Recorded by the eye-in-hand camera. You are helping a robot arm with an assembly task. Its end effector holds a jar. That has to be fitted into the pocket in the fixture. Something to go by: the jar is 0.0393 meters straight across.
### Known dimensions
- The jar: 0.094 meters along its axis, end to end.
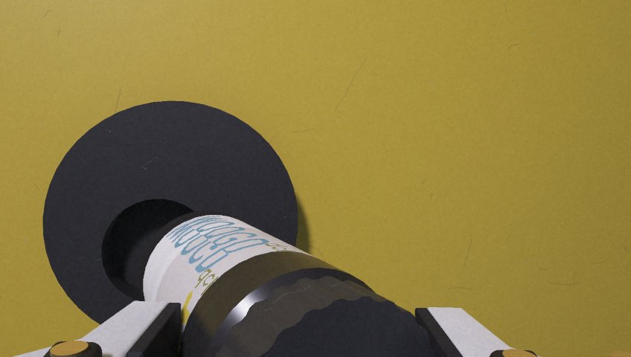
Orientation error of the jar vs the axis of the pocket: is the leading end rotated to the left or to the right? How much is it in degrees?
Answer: left, 13.9°

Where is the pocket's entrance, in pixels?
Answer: [158, 251]

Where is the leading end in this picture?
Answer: [201, 268]

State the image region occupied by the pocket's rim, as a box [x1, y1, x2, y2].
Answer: [101, 199, 212, 303]

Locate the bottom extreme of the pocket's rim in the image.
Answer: [159, 303]

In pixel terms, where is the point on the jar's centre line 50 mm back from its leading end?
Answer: [251, 320]

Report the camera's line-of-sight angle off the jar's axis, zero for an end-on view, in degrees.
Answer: 19.6°

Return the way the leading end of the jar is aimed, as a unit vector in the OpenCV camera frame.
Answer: [-0.45, -0.07, 0.89]

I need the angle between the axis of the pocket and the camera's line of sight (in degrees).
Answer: 13.9°

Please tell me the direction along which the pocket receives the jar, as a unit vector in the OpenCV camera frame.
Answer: [-0.22, -0.07, 0.97]

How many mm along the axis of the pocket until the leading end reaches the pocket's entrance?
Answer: Hard to tell when looking along the axis: probably 24 to 44 mm. A side view would help.

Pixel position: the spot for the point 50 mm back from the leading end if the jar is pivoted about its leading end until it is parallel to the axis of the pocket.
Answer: [198, 327]

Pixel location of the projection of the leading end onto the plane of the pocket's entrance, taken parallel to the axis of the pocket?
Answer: [202, 249]
